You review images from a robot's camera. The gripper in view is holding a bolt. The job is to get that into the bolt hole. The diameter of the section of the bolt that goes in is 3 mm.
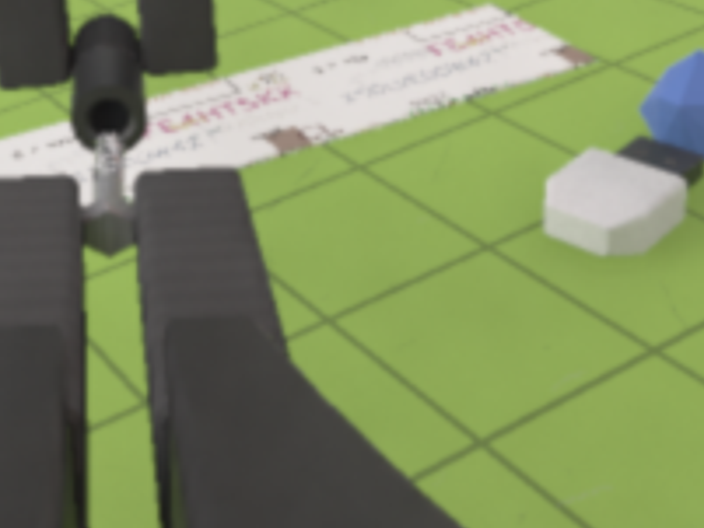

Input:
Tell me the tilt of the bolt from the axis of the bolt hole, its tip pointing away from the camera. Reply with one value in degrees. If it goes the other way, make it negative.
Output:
-0.7

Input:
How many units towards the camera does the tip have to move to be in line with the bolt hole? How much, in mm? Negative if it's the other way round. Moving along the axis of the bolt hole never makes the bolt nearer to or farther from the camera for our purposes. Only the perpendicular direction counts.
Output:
-2.3

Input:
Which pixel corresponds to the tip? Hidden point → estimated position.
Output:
[108, 146]

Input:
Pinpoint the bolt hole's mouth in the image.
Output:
[109, 121]

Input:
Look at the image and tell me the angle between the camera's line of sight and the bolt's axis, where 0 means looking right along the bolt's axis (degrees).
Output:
26.4°

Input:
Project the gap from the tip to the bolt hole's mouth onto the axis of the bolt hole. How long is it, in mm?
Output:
11.1 mm

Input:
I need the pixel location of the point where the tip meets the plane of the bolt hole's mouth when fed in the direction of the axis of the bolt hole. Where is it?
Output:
[107, 102]
